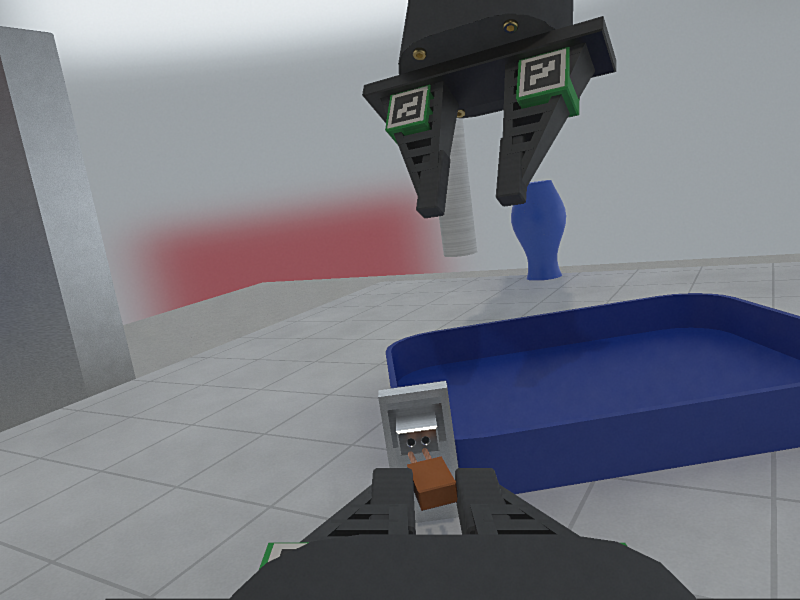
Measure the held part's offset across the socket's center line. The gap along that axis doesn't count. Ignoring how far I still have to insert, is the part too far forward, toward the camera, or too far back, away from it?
It's too far back.
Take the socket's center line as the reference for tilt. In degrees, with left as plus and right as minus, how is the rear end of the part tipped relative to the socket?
-10°
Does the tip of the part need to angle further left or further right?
Further right
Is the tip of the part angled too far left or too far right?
Too far left
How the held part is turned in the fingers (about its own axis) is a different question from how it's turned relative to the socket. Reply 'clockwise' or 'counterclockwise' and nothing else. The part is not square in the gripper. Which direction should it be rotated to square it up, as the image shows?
clockwise
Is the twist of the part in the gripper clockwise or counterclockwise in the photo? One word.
counterclockwise
